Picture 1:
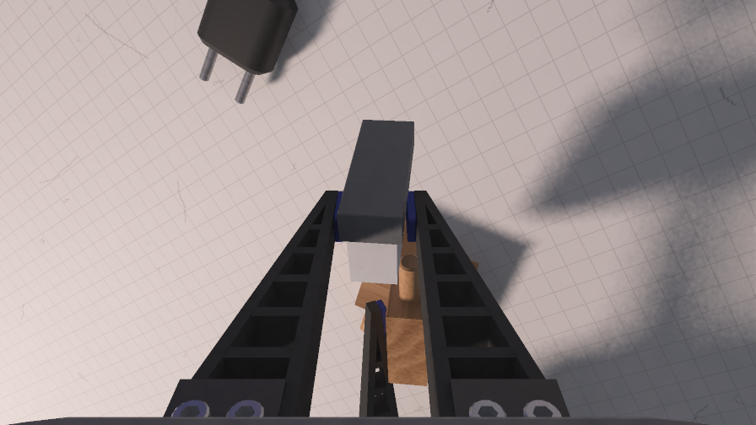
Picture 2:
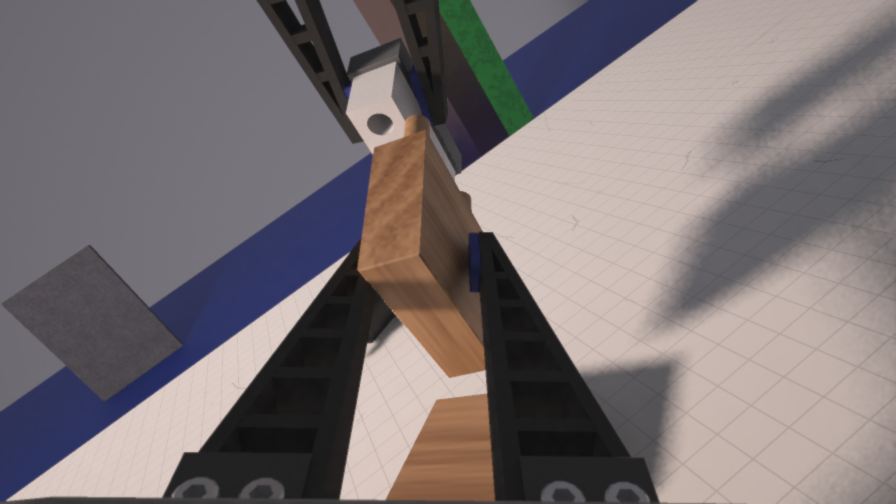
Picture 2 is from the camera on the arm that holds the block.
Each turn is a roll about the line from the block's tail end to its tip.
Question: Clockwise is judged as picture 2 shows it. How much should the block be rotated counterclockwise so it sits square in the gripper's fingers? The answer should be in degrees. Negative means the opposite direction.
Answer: -24
